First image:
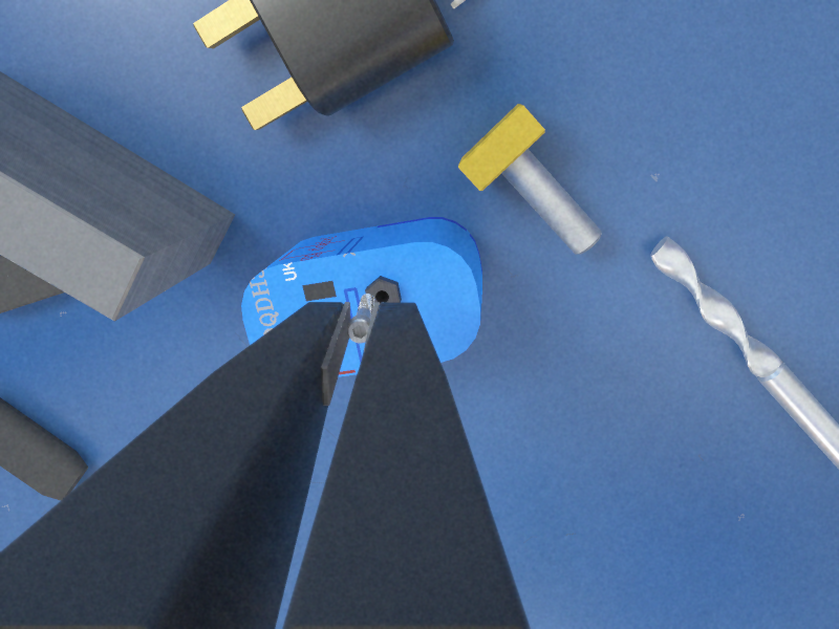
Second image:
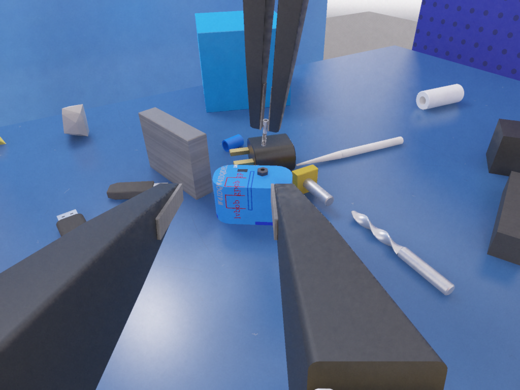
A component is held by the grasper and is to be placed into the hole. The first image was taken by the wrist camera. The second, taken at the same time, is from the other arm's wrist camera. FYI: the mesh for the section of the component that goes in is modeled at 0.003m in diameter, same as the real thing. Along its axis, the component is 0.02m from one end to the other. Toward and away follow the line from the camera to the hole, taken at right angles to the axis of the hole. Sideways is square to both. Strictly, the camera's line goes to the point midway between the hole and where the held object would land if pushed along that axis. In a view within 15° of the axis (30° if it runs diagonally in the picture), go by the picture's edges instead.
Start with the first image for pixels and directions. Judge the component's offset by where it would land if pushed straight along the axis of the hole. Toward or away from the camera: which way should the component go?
Away from the camera
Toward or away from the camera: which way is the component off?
Toward the camera
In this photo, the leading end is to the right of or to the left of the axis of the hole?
left
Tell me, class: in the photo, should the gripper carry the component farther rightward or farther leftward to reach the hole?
It should carry it farther rightward.
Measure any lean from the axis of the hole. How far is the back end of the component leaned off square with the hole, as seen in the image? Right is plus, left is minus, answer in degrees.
5.0°
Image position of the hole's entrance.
(382, 297)
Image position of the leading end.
(367, 299)
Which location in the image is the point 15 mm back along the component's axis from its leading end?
(361, 323)
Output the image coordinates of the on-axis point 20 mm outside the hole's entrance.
(367, 324)
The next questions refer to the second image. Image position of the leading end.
(263, 145)
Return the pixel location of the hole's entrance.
(262, 169)
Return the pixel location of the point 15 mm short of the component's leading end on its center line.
(265, 126)
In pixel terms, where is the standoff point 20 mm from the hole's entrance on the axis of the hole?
(262, 145)
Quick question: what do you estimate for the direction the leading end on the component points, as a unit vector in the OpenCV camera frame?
[-0.07, 0.79, 0.61]
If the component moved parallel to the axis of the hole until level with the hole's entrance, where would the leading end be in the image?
(264, 166)
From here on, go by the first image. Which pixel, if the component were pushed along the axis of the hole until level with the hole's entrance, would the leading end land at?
(381, 278)
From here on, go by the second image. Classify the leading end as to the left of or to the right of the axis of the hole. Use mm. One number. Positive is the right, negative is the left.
1.1
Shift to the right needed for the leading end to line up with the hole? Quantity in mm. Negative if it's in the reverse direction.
-1.1
